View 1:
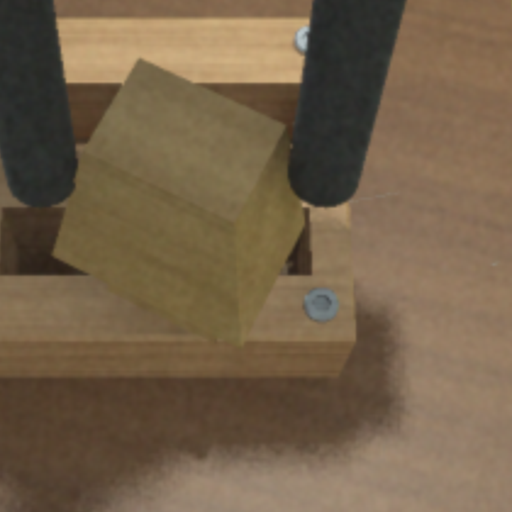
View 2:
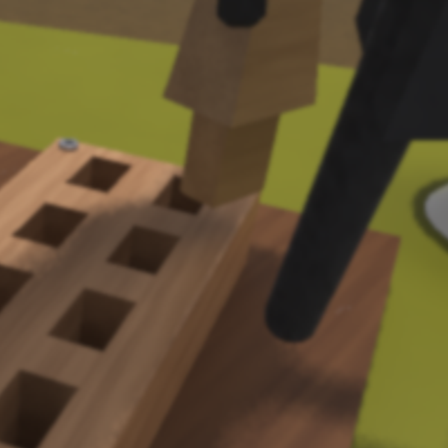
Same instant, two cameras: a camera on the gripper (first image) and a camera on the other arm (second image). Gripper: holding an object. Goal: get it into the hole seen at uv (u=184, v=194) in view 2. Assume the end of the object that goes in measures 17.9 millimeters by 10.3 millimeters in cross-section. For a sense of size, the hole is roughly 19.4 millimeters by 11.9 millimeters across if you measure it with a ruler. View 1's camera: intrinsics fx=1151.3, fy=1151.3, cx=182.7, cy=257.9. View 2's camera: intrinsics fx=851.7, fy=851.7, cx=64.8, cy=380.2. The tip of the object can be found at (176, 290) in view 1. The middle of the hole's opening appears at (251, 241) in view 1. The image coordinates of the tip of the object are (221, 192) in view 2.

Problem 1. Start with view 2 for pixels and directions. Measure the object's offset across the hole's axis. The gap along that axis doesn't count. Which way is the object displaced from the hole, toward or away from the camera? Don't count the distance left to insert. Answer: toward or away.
toward
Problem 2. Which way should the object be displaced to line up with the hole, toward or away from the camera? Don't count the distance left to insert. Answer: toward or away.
away
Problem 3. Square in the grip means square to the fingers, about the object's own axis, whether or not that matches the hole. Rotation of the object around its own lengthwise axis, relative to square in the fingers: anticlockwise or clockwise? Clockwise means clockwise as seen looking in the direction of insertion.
clockwise
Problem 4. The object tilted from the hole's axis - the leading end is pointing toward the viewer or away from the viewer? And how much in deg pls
toward, 1 deg
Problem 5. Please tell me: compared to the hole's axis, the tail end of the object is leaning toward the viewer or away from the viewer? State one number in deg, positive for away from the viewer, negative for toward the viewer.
1
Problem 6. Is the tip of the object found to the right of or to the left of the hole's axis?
right
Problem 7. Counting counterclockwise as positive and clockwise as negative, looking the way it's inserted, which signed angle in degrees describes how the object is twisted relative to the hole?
-27°
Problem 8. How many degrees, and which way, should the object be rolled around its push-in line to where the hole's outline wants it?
27° counterclockwise.
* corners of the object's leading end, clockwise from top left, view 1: (142, 239), (240, 287), (212, 342), (112, 293)
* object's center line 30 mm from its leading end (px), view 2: (247, 61)
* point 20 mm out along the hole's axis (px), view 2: (197, 117)
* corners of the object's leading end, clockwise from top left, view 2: (181, 192), (230, 176), (261, 191), (212, 208)
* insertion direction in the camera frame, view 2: [-0.06, 0.78, 0.62]
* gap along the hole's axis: 8.7 mm
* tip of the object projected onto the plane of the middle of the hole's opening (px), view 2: (215, 225)
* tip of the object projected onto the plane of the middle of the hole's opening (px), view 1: (177, 307)
